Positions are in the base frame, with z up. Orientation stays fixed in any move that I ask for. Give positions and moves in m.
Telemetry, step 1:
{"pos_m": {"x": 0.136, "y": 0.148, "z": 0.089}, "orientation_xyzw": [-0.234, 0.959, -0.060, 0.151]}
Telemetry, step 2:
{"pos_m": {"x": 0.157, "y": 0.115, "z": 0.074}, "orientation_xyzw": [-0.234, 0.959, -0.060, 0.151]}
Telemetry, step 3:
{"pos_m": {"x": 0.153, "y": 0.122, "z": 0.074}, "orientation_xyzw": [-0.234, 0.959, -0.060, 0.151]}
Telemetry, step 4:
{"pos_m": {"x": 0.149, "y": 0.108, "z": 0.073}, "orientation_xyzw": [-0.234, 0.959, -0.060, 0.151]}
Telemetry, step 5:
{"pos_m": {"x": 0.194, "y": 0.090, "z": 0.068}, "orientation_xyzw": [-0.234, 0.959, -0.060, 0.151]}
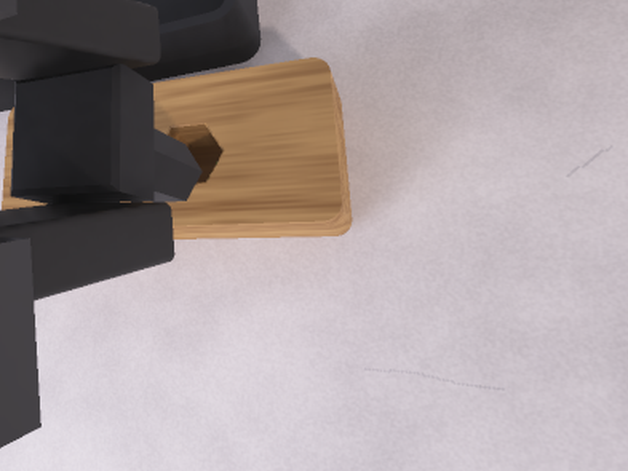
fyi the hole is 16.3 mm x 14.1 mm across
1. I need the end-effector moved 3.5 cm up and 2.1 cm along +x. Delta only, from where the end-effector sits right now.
{"x": 0.021, "y": 0.000, "z": 0.035}
